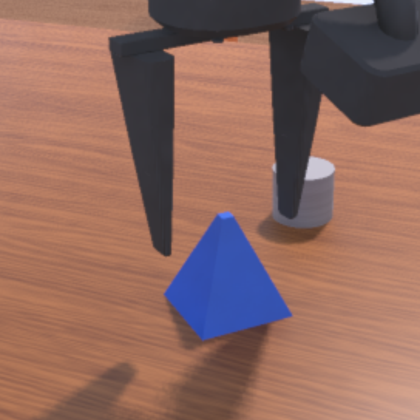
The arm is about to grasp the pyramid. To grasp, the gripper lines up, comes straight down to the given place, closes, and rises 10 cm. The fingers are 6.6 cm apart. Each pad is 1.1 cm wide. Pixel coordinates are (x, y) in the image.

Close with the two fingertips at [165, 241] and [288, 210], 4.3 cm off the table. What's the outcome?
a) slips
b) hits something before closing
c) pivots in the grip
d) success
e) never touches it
d
